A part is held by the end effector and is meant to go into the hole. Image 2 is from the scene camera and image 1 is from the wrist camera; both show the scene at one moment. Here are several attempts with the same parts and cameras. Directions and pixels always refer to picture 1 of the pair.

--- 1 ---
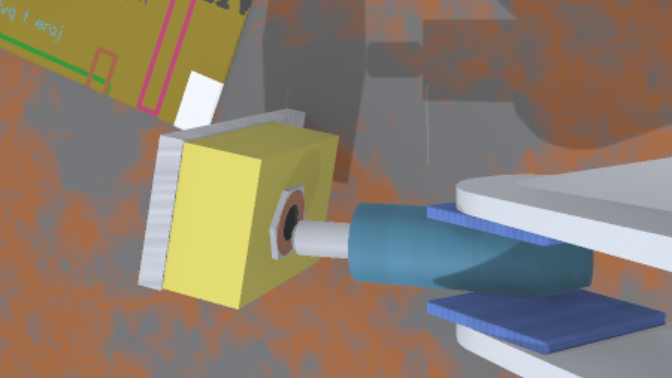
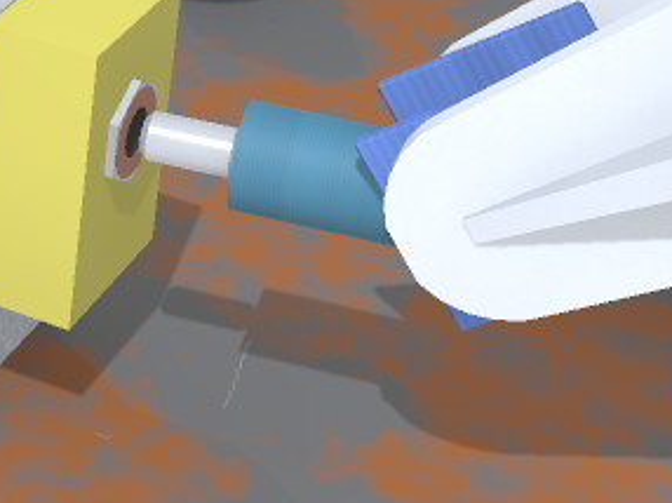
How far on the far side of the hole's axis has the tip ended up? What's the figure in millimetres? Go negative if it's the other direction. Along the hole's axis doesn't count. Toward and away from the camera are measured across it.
-0.6
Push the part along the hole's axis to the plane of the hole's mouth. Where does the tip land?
[286, 234]
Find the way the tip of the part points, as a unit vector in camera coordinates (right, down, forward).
[-0.95, 0.00, 0.32]

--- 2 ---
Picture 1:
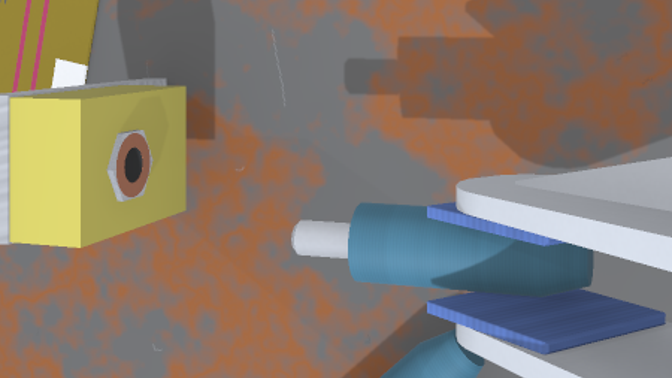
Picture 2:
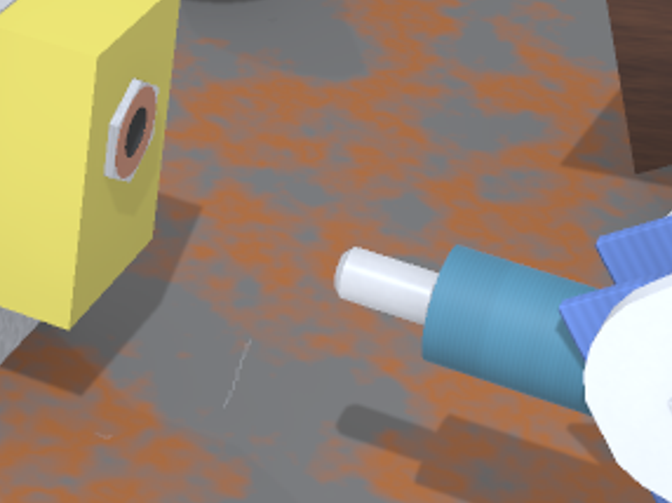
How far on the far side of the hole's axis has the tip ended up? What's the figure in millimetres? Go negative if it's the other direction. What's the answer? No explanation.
+4.2
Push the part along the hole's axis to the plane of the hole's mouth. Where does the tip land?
[140, 225]
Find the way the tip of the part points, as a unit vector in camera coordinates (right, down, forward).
[-0.95, 0.00, 0.32]

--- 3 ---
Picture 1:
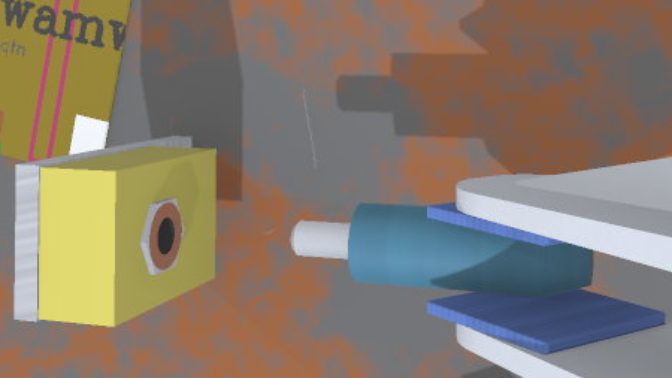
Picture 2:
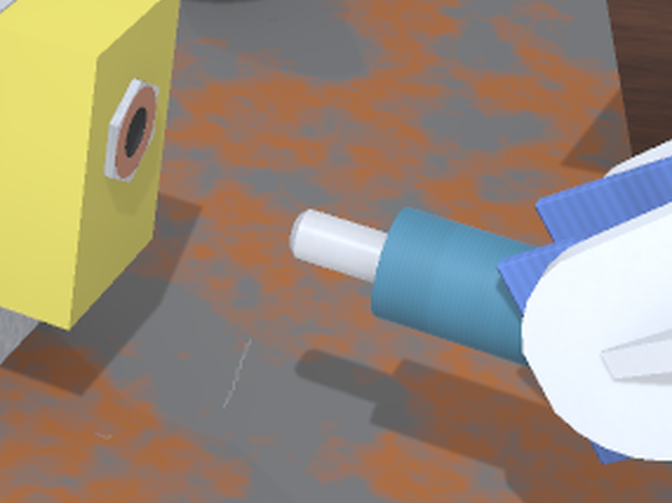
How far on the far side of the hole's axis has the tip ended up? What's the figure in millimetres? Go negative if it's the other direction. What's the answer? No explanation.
+5.8
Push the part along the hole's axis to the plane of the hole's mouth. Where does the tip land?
[183, 230]
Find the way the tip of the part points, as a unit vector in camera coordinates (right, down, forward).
[-0.95, 0.00, 0.31]

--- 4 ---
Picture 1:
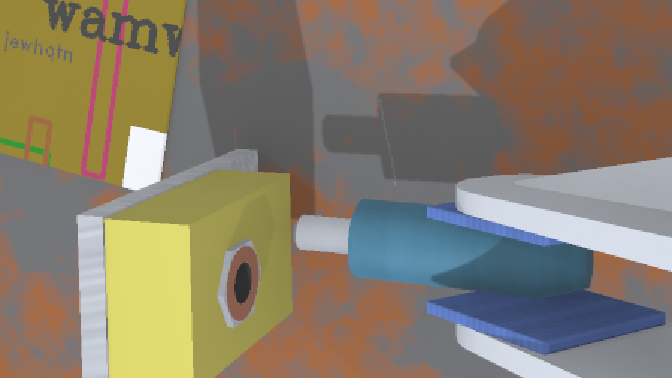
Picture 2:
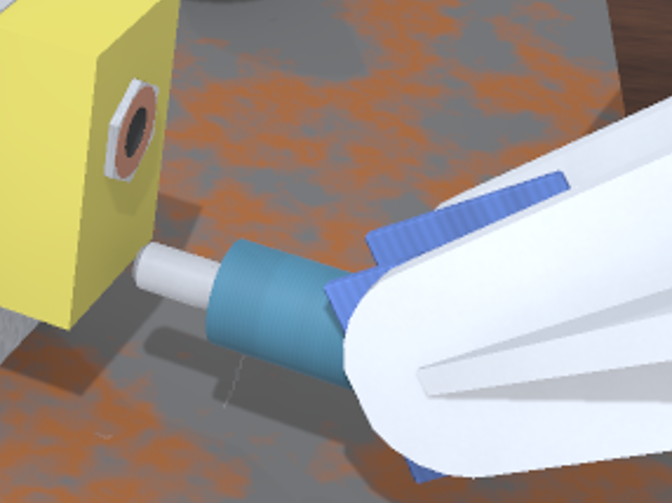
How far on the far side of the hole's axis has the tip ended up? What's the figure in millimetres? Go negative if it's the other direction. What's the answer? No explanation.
+16.5
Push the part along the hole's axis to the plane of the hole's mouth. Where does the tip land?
[291, 230]
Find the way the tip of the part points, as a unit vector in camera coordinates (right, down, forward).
[-0.94, -0.02, 0.35]
